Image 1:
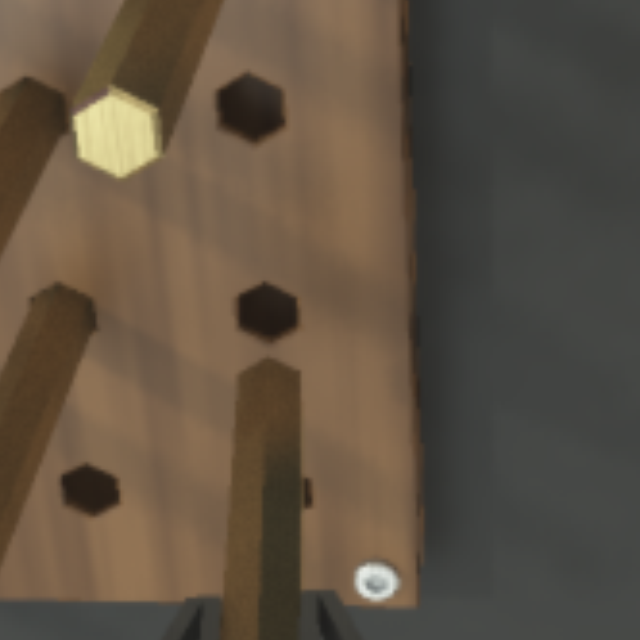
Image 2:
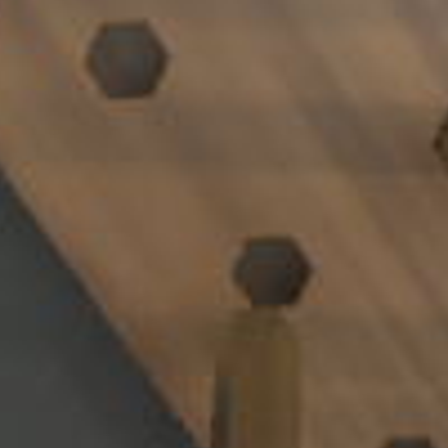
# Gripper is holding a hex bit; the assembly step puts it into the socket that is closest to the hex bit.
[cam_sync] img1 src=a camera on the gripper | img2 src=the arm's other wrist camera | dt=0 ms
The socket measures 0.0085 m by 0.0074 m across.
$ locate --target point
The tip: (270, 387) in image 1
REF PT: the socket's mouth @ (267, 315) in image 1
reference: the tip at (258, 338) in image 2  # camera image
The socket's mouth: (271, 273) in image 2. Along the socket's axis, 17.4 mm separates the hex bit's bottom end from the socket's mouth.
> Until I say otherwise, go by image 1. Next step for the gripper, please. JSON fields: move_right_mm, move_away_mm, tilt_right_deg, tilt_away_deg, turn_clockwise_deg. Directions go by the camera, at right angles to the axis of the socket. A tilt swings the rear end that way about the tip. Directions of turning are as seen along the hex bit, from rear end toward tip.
{"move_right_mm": -2.2, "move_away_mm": 1.3, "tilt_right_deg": -5, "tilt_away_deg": 8, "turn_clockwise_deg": 0}

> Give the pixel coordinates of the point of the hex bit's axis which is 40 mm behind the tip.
(264, 569)

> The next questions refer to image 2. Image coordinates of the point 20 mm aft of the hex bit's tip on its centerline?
(255, 434)

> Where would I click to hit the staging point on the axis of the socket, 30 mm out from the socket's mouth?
(279, 355)

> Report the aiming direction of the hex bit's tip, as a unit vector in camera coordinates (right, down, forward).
[0.00, -0.47, 0.88]

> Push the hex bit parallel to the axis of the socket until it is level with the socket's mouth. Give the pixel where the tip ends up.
(255, 292)

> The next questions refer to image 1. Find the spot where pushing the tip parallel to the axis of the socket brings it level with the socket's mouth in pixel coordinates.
(287, 309)

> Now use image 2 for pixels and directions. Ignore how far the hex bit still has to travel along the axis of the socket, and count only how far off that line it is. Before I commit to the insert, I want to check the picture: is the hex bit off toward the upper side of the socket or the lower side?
It's off toward the lower side in the picture.

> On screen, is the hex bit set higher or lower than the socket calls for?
lower
